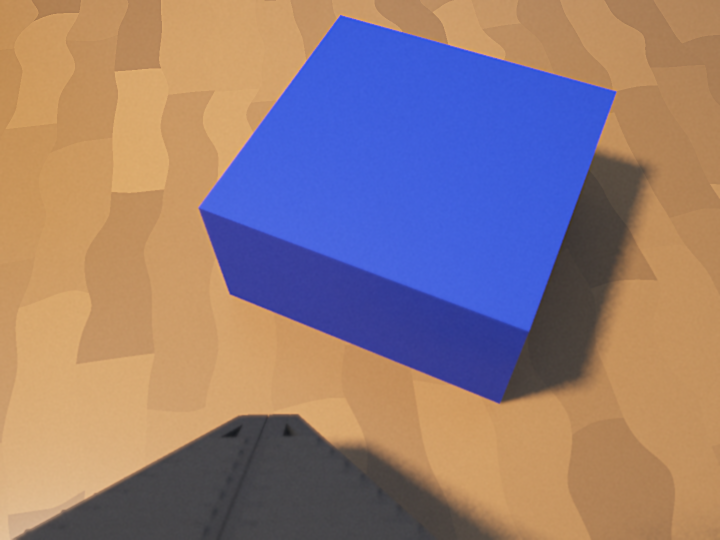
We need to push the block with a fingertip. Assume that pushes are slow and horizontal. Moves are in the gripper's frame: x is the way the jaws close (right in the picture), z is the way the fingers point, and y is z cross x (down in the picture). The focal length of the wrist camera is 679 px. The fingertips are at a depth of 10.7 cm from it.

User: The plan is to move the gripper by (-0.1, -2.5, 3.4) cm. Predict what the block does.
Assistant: It slides, and turns clockwise by about 20° (seen from above).

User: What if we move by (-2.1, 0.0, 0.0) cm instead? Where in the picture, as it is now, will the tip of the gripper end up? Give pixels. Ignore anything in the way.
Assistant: (141, 456)

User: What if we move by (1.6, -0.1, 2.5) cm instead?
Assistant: (373, 368)

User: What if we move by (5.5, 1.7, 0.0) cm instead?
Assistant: (614, 530)

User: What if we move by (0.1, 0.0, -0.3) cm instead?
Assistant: (274, 463)
